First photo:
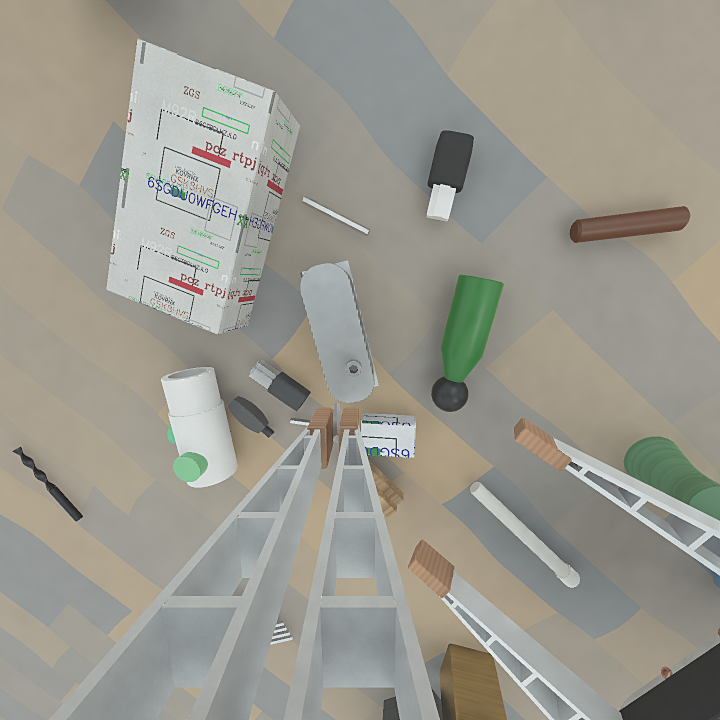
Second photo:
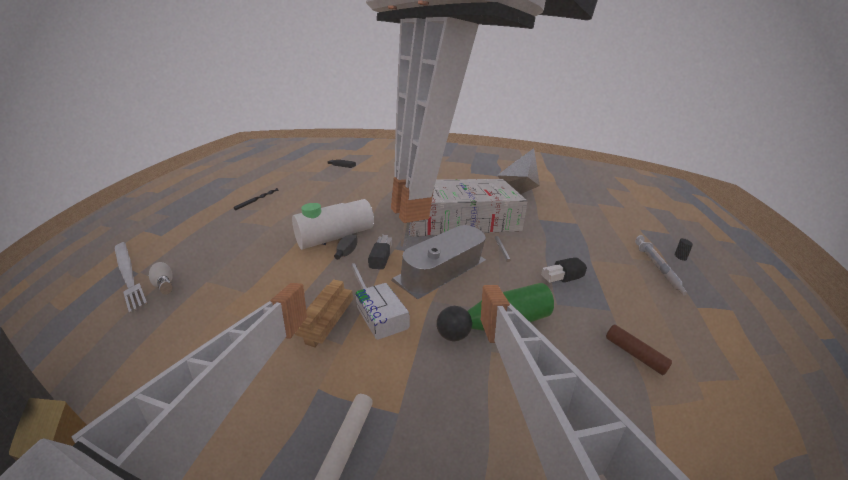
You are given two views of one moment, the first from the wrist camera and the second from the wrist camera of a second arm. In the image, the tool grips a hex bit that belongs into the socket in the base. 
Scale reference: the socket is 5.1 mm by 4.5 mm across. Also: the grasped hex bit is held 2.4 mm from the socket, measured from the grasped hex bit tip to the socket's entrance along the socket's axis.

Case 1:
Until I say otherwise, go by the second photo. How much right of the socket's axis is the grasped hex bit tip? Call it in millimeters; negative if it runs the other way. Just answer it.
-22
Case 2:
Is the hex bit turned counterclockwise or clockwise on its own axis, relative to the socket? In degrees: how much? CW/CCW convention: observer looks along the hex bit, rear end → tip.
Hard to tell from this view: probably between 41° clockwise and 10° clockwise. A closer look or another angle would help.
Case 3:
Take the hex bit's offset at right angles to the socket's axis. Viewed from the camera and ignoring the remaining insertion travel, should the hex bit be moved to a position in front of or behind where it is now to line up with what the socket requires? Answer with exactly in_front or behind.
behind
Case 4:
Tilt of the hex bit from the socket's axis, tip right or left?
Left
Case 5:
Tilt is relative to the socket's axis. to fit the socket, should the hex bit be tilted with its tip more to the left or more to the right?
right
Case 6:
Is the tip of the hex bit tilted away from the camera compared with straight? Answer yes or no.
yes
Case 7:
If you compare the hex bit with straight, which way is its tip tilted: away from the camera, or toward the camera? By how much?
Away from the camera, 4 degrees
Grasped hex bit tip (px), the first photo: (336, 406)
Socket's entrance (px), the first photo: (353, 369)
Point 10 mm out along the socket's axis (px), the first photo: (352, 374)
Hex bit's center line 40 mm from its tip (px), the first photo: (336, 437)
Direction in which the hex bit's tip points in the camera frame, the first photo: [-0.11, -0.20, 0.97]
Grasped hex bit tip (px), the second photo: (403, 245)
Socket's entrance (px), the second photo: (434, 249)
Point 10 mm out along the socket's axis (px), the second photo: (436, 238)
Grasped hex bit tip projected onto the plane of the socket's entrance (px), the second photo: (402, 248)
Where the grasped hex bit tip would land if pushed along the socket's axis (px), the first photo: (337, 404)
